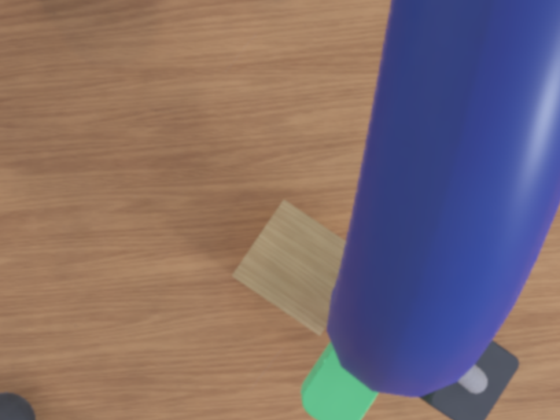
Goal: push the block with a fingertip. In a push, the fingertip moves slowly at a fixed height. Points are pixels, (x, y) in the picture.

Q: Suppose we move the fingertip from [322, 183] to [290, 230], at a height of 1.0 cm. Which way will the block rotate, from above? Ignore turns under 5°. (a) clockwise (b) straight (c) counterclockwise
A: c
